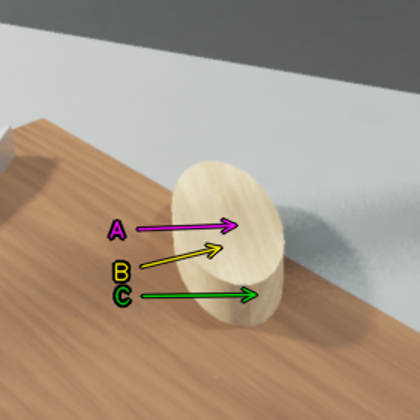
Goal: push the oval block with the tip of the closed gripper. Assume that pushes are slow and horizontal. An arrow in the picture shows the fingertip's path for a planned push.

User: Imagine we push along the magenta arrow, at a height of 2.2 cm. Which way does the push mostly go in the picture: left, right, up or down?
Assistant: right

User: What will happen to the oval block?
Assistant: It slides along with almost no turn.
